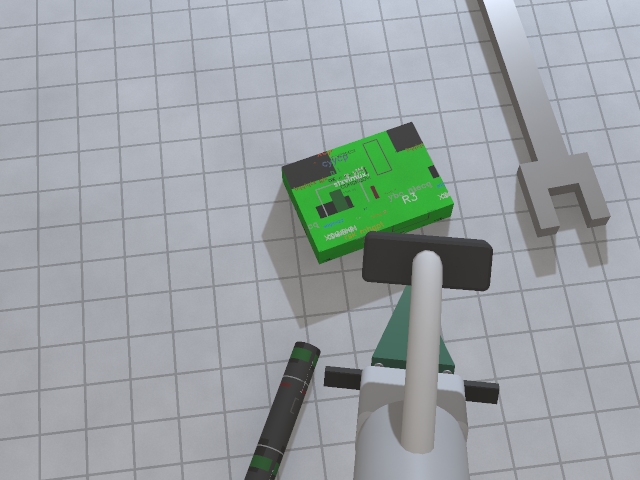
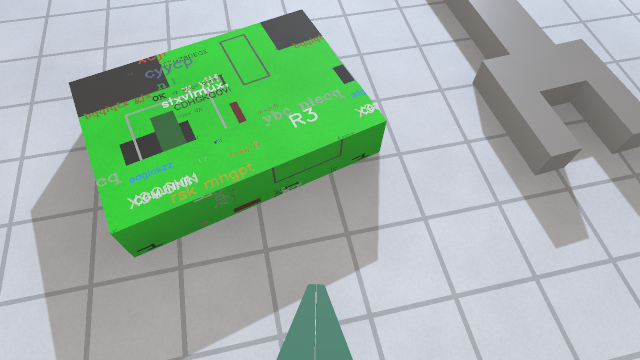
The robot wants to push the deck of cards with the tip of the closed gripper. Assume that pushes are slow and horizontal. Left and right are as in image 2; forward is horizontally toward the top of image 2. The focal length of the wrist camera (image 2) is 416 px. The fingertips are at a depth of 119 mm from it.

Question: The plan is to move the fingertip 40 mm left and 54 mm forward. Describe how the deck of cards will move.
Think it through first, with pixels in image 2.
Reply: The push goes from [316, 291] to [203, 139].
In image 2, it goes mostly up.
The center of mass is at [228, 118]. Projected to the push's height, it's at [229, 122].
The push's line passes left of the center of mass.
Pushing up, left of the center of mass, turns it clockwise.
Answer: It slides, and turns clockwise by about 20° (seen from above).

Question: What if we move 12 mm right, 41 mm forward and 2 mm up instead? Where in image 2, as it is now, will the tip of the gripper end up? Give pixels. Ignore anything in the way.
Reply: [352, 168]

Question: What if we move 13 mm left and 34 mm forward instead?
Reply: [276, 189]

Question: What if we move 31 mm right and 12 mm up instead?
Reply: [435, 278]
